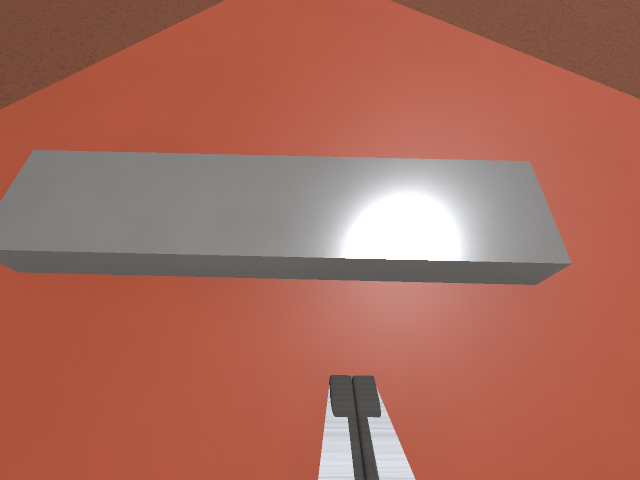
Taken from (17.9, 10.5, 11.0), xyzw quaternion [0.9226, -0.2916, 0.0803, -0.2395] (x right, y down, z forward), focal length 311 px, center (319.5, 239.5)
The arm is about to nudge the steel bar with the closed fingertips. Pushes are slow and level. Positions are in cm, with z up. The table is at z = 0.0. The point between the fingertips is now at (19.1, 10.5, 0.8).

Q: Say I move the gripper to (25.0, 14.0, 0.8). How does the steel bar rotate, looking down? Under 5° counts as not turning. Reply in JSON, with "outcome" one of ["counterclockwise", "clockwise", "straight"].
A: {"outcome": "counterclockwise"}
